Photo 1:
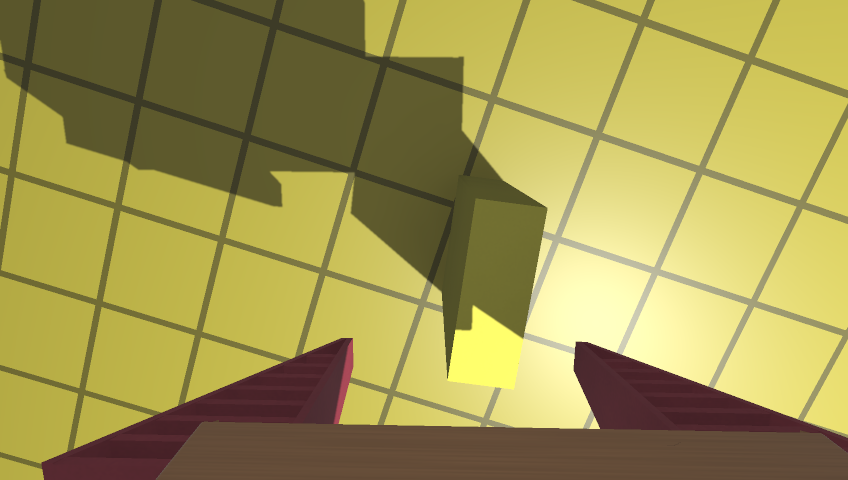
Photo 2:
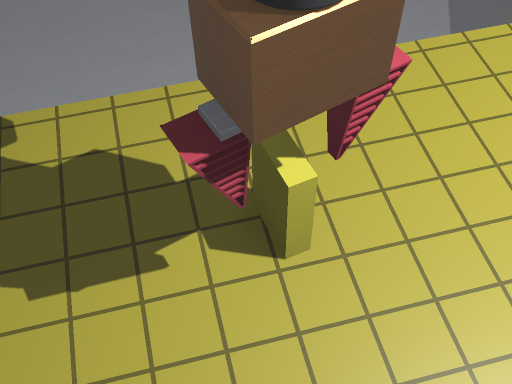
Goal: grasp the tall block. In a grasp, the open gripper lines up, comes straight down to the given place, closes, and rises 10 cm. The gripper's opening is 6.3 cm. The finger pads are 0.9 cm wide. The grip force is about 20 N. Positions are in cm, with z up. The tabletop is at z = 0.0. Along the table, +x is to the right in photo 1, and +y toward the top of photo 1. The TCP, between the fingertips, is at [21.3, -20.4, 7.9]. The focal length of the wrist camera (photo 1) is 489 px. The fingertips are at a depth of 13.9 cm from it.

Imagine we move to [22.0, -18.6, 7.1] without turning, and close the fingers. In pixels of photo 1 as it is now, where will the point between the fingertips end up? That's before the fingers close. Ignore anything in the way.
[485, 286]

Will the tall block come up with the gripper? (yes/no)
yes

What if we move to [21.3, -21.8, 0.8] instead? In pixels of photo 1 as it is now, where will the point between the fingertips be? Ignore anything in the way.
[452, 312]

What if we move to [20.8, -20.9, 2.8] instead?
[442, 308]

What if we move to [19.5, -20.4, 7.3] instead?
[399, 344]

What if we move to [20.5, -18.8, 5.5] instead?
[435, 274]
